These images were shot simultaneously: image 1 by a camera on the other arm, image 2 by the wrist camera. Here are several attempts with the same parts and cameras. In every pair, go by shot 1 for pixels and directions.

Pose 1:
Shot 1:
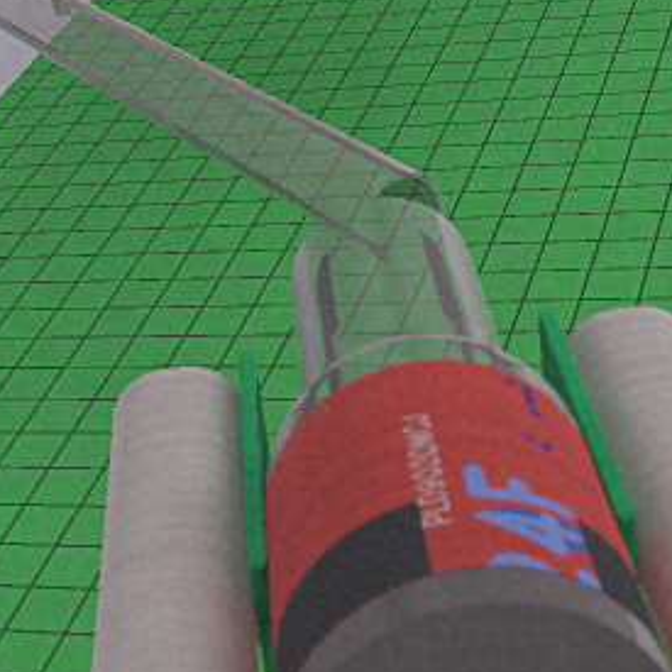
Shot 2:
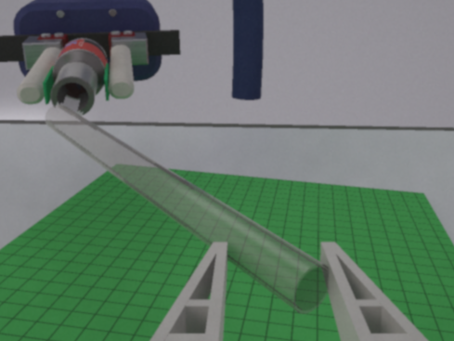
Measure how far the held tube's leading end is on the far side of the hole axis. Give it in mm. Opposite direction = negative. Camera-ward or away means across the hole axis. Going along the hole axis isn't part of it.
3
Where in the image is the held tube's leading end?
[403, 218]
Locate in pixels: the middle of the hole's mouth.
[382, 282]
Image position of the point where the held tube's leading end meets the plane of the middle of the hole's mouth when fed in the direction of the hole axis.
[424, 297]
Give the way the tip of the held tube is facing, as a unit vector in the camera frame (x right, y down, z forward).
[0.46, 0.37, -0.81]

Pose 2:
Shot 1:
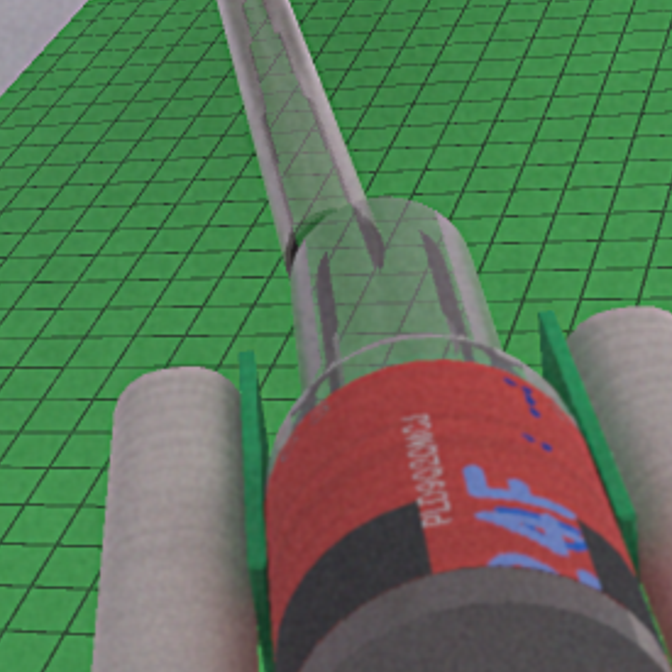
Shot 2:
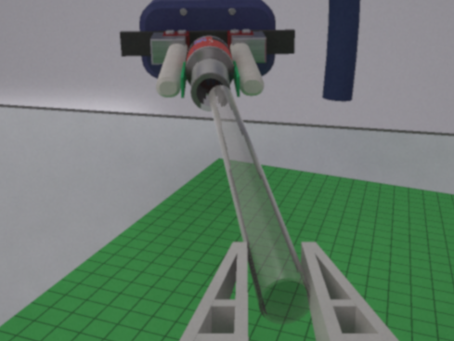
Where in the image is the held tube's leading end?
[334, 256]
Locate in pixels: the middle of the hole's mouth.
[382, 282]
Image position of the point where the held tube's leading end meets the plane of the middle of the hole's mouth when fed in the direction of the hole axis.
[339, 286]
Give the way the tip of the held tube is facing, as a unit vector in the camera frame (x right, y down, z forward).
[0.10, 0.45, -0.89]

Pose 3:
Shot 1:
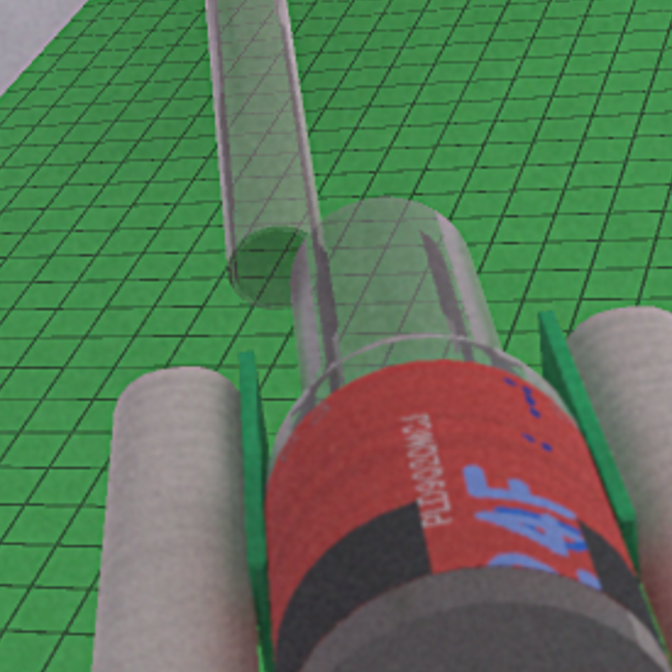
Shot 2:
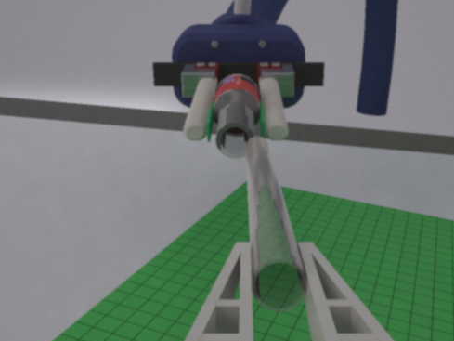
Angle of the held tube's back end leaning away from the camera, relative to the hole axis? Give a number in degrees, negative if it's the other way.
-11
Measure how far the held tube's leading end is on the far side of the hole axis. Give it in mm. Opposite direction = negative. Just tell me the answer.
0
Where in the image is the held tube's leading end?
[277, 268]
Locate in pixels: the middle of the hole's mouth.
[382, 282]
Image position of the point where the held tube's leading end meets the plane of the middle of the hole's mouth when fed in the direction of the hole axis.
[280, 299]
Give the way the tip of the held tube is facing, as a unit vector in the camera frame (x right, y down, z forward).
[0.07, 0.61, -0.79]

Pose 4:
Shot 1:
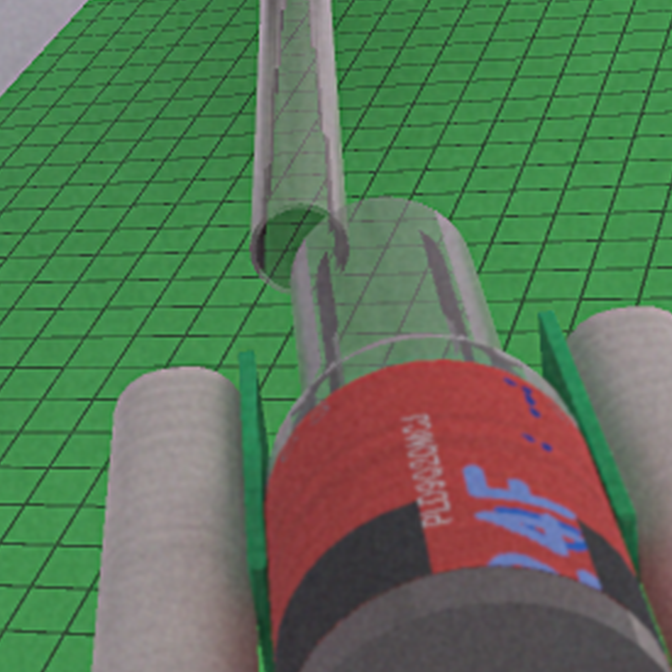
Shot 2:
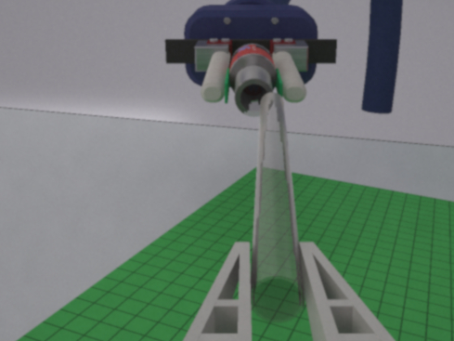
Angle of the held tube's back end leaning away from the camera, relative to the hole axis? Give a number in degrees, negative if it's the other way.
0
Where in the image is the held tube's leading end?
[299, 249]
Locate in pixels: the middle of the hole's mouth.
[382, 282]
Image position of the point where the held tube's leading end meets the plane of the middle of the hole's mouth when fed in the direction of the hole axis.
[304, 290]
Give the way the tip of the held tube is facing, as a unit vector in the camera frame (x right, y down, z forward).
[0.00, 0.46, -0.89]

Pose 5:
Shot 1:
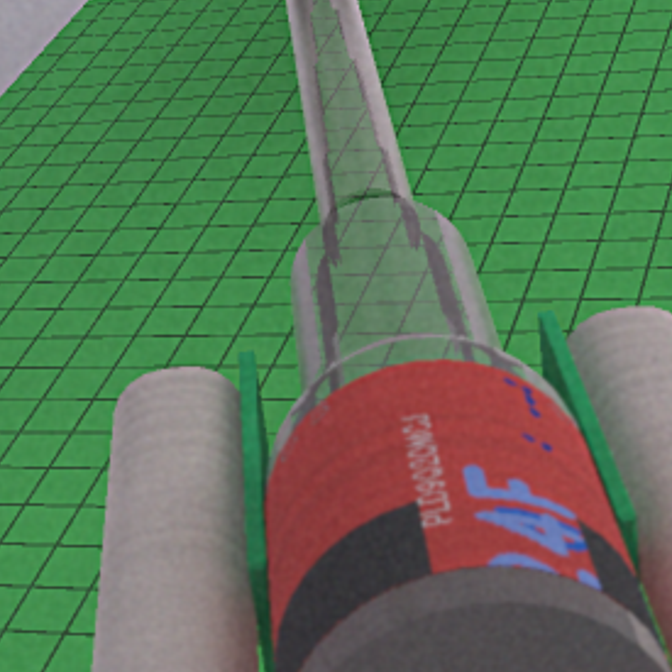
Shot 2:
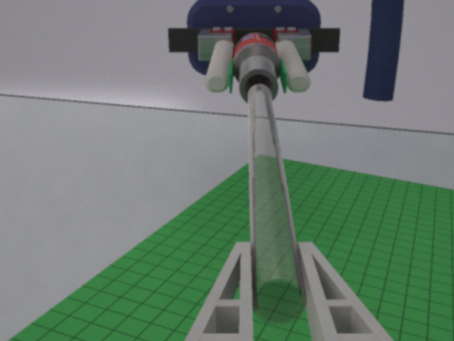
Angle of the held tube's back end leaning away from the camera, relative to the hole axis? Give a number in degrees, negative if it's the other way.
0
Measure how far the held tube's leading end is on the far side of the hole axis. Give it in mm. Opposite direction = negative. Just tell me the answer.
0
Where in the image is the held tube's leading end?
[371, 234]
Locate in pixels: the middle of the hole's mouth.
[382, 282]
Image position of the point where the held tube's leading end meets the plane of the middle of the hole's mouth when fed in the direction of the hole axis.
[382, 282]
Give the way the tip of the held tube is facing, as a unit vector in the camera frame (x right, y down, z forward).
[0.04, 0.46, -0.89]
